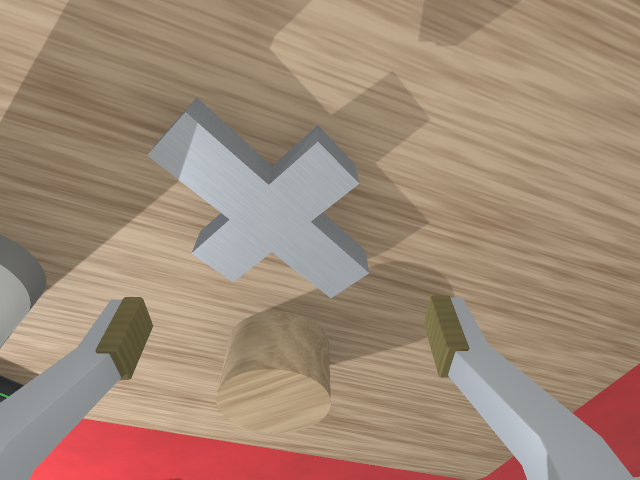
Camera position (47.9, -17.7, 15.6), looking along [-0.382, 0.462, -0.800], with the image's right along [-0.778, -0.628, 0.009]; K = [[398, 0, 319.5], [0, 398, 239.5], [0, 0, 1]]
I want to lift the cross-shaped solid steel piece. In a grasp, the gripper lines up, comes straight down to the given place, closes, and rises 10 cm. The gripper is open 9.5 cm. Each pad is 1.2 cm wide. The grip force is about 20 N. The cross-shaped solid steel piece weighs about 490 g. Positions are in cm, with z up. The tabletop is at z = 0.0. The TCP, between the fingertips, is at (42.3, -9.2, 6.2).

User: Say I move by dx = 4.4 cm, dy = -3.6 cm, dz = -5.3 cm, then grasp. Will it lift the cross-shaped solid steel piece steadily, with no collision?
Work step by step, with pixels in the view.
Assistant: Open fingertips: (126, 97) and (387, 97)
Their height above the table: 0.9 cm
Way in: clear.
The fingers overlap it by 0.8 cm from their tips.
They only catch its edge, so the first finger pushes it aside.
Answer: No

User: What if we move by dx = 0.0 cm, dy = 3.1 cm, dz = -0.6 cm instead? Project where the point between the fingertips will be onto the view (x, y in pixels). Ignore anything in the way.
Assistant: (241, 343)

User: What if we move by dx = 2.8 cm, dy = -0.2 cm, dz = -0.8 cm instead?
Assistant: (225, 252)

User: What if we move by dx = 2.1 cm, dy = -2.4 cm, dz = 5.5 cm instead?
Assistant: (253, 414)

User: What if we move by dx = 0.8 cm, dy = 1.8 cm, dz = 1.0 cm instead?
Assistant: (235, 351)

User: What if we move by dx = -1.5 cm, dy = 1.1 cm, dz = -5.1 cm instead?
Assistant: (306, 258)

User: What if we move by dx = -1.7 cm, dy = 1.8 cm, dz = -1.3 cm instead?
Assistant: (298, 329)

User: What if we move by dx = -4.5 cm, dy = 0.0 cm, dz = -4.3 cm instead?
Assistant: (370, 284)
